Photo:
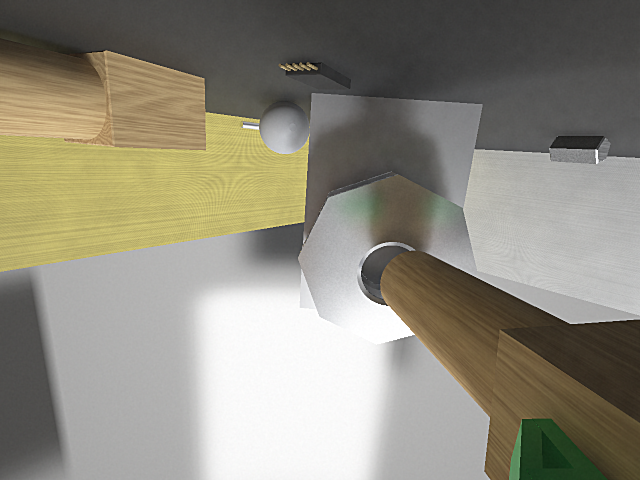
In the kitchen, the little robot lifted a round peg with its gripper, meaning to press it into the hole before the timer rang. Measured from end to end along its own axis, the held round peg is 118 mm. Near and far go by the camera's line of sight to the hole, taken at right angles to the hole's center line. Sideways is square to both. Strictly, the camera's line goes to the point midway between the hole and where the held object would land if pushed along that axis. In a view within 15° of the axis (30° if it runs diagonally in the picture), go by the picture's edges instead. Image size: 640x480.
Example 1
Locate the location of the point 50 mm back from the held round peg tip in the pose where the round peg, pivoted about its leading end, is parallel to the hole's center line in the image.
(450, 353)
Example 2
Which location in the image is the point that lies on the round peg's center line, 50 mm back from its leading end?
(487, 339)
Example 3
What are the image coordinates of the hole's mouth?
(391, 274)
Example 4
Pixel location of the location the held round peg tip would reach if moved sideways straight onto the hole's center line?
(397, 289)
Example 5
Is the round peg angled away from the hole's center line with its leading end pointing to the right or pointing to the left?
Left
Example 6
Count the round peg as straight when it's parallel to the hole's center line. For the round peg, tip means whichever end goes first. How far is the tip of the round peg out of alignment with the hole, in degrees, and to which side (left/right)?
12 degrees, left
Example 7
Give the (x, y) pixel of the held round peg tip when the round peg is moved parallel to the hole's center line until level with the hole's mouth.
(404, 268)
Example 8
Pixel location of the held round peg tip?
(411, 282)
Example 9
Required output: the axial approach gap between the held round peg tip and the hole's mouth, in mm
17 mm
